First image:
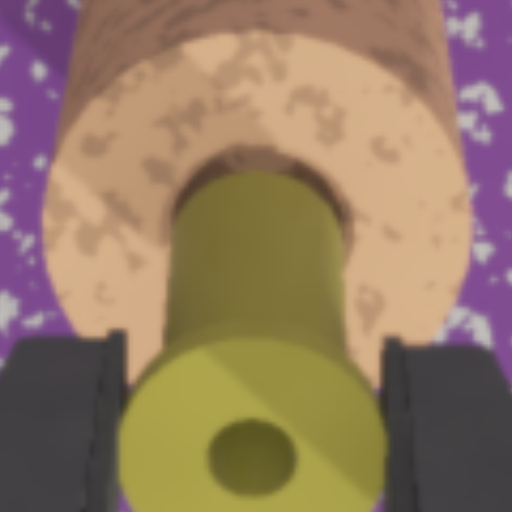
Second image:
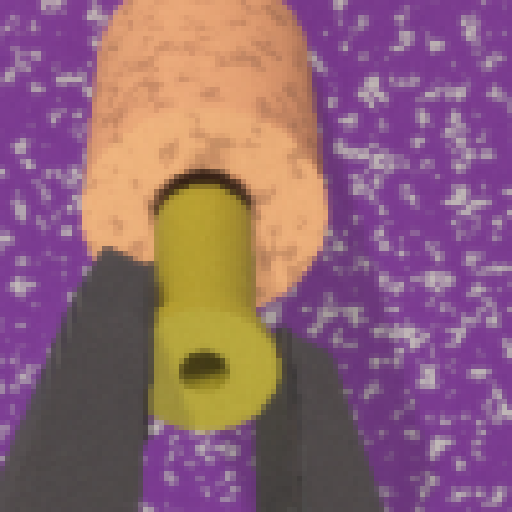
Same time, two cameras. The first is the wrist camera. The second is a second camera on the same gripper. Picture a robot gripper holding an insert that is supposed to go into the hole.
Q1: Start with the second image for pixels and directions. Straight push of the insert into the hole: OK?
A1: Yes. It's lined up and straight, so guide it straight in.

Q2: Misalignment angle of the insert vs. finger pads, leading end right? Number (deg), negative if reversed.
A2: 0
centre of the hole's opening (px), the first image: (256,234)
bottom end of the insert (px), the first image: (256,250)
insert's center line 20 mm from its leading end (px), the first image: (252,424)
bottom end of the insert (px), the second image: (204,228)
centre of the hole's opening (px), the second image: (204,216)
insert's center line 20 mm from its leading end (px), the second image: (204,348)
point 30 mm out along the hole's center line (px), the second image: (204,400)
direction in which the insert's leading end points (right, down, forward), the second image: [0.00, -0.47, 0.88]
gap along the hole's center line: 2.3 mm
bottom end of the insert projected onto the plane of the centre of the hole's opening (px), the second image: (204,216)
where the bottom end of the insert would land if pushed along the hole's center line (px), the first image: (256,233)
